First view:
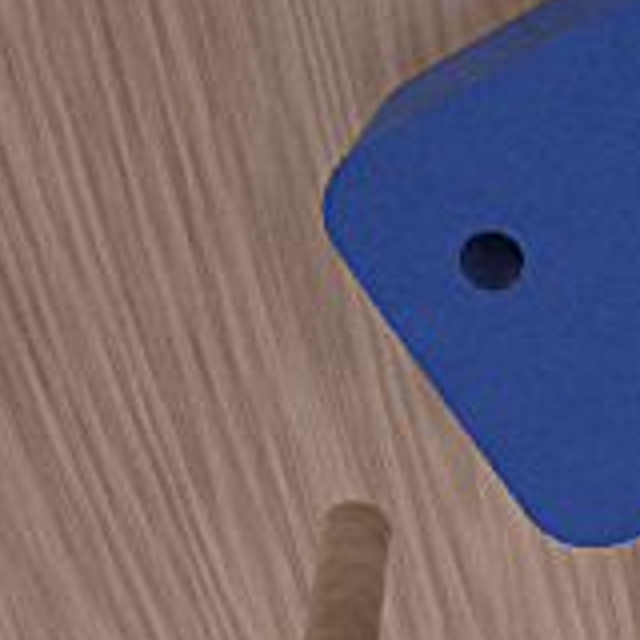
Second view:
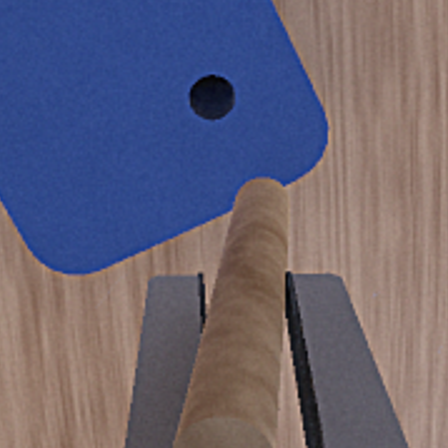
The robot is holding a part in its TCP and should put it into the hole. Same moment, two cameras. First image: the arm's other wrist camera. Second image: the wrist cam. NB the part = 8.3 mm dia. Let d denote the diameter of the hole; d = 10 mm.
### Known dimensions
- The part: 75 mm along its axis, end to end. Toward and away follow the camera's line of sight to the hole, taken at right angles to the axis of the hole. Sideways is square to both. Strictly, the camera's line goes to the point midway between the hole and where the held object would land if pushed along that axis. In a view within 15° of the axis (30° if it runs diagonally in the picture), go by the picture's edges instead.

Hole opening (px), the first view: (491, 261)
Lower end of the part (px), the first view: (356, 529)
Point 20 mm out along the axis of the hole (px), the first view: (465, 322)
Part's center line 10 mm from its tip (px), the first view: (348, 584)
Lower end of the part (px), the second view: (262, 204)
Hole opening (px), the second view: (212, 97)
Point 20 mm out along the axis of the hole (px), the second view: (217, 124)
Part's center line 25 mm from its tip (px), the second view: (254, 260)
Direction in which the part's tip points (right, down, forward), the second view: [0.11, -0.10, 0.99]
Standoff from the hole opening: 68.2 mm
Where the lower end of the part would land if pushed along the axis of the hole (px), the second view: (230, 89)
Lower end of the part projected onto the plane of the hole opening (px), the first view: (469, 273)

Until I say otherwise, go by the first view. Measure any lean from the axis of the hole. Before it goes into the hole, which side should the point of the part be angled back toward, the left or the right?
It should be angled back toward the right.

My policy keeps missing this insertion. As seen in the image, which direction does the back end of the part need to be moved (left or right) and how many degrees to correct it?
Left, 9 degrees

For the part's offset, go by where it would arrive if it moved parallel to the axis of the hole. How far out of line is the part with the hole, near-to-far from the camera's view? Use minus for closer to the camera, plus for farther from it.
+3.5 mm

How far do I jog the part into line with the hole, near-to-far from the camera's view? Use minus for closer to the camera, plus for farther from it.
-3.5 mm

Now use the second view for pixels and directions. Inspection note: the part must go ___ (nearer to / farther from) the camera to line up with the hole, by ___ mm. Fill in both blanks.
Farther from, 0.9 mm

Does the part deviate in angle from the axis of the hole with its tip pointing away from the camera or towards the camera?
Away

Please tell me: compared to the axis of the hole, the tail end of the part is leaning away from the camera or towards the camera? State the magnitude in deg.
6° towards

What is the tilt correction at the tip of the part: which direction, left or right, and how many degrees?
Left, 7°

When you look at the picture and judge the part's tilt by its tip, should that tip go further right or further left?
The tip should go further left.
